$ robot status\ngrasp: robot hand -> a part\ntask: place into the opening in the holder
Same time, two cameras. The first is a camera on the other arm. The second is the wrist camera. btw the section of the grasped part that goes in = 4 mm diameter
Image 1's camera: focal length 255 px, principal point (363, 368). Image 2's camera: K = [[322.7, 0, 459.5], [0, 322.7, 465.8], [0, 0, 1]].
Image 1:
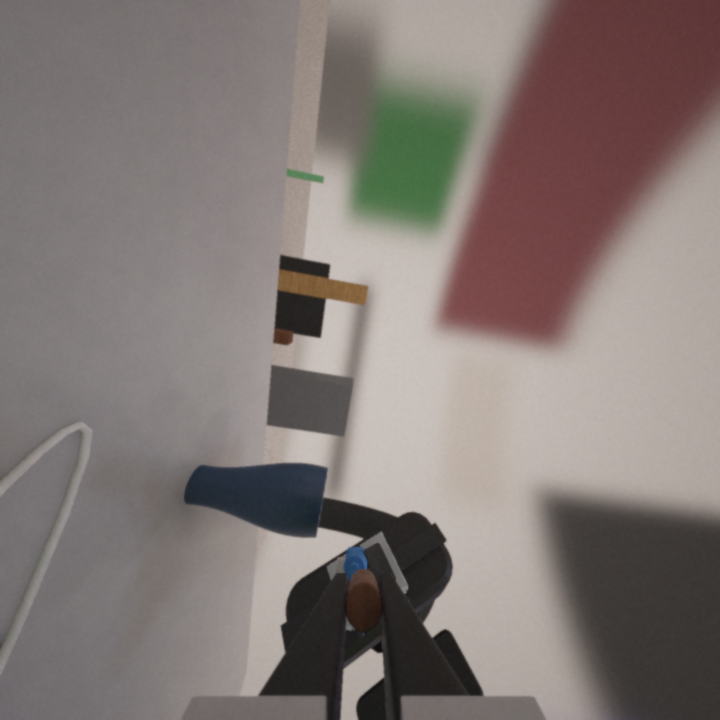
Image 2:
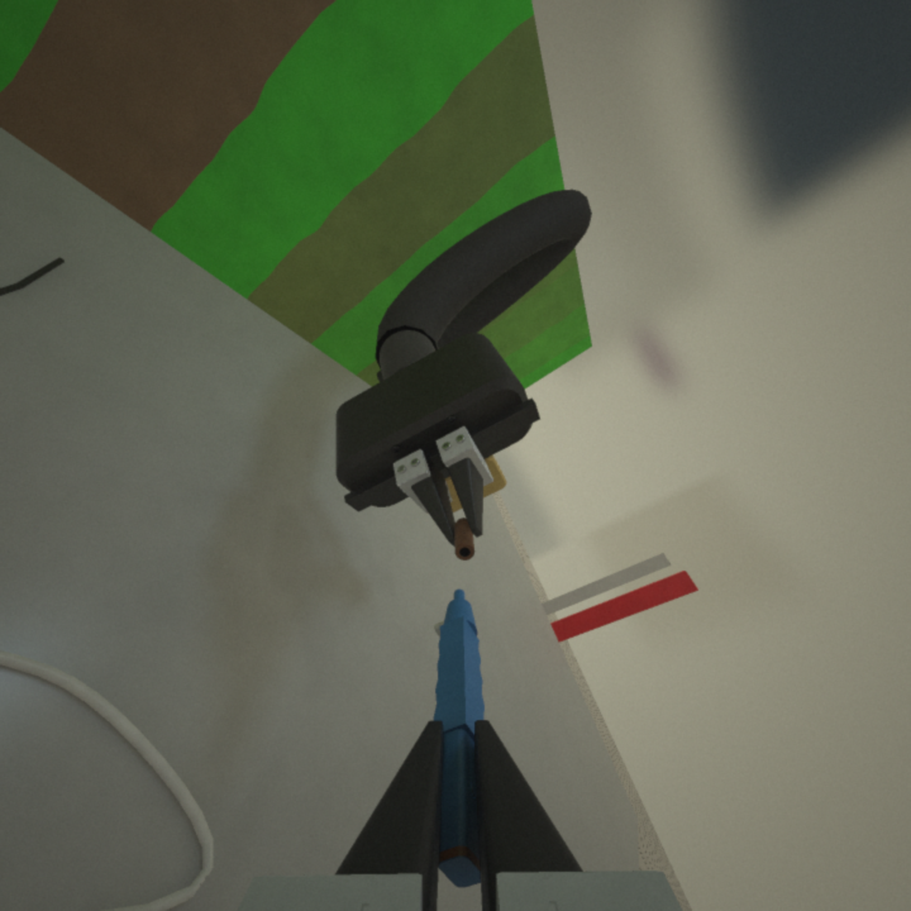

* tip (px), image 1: (353, 570)
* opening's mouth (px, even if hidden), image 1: (363, 586)
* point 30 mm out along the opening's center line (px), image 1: (362, 571)
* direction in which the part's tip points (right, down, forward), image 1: [0.01, -0.53, -0.85]
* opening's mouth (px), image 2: (464, 552)
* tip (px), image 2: (459, 593)
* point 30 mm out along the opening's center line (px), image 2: (466, 602)
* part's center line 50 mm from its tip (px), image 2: (460, 754)
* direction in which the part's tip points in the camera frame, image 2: [-0.01, -0.30, 0.95]
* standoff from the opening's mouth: 22.3 mm
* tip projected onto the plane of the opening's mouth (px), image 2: (458, 557)
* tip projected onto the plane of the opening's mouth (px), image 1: (352, 581)

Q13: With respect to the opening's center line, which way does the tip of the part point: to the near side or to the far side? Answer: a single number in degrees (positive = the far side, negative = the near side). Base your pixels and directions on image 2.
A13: 0

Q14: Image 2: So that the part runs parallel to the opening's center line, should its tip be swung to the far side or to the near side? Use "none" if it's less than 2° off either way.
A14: none

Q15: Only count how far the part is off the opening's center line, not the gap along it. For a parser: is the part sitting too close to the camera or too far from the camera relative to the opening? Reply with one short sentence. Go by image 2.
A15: It is too far from the camera.

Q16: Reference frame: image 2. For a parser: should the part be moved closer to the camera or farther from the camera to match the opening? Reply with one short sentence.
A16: It should be moved closer to the camera.

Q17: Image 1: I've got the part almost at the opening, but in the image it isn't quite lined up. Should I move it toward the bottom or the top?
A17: bottom

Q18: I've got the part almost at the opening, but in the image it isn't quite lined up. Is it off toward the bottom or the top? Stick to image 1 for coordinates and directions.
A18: top
